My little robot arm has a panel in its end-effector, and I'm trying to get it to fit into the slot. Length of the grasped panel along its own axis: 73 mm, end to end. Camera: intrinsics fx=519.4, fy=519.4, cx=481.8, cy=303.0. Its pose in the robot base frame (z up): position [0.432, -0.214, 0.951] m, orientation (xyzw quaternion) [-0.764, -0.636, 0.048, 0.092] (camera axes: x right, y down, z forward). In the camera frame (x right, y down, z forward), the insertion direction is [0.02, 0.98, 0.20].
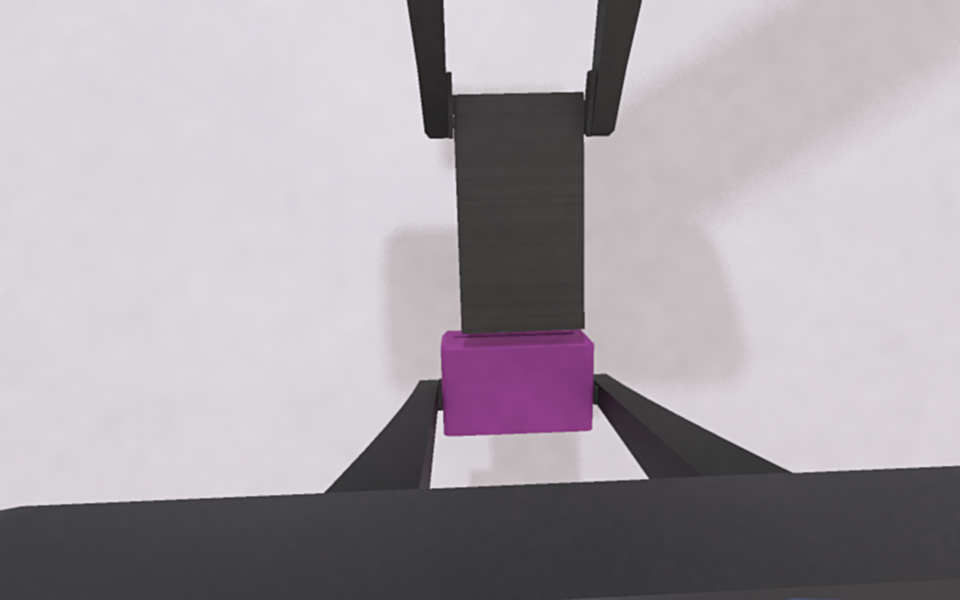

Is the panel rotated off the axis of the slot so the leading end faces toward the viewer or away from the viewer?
toward
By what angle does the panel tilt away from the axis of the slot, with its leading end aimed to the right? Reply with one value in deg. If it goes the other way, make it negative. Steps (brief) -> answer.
Leading end at [522, 331]
50 mm back along its center line: [519, 171]
If it were straight, that would be at [522, 170]
The difference has a component of 2.2 px to the left
At about 3.29 px/mm, that's 2.2 / 3.29 = 0.7 mm
Its rear end leans asin(0.7 / 50) = 1° that way, so its leading end points to the right
Answer: +1
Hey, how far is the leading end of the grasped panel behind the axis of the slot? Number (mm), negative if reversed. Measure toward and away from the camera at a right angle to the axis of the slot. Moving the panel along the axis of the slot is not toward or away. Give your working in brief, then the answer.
Leading end at [522, 331], slot at [514, 334]
Gap along the axis ≈ 4.6 mm
Pushed straight in, it lands at [523, 344]
Its miss has a component of 10.5 px toward the viewer
Scale that way ≈ 0.79 px/mm
Offset = 10.5 / 0.79 = 13.3 mm
Answer: -13.3
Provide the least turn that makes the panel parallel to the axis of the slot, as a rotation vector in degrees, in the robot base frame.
[0, 3, 0]
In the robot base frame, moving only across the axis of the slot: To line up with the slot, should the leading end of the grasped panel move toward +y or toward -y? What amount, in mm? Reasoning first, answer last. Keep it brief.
Move to the right ≈ -2.9 mm, along [0.19, 0.98, 0.11]
Move away from the viewer ≈ 13.4 mm, along [-0.36, 0.18, -0.91]
y: -2.9 × 0.98 + 13.4 × 0.18 = -0.4 mm
Answer: 0.4 mm -y
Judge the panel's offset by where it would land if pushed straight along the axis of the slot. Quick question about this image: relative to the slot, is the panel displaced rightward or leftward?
It's displaced rightward.
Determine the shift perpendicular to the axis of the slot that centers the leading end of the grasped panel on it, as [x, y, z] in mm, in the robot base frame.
[-5.4, -0.4, -12.6]
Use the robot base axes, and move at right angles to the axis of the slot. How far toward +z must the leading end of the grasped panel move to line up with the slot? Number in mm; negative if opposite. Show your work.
Move to the right ≈ -2.9 mm, along [0.19, 0.98, 0.11]
Move away from the viewer ≈ 13.4 mm, along [-0.36, 0.18, -0.91]
z: -2.9 × 0.11 + 13.4 × -0.91 = -12.5 mm
Answer: -12.5
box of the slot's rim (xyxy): [454, 331, 574, 337]
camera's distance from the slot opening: 18.2 cm
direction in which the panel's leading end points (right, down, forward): [0.03, 0.99, 0.14]
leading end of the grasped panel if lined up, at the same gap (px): [514, 321]
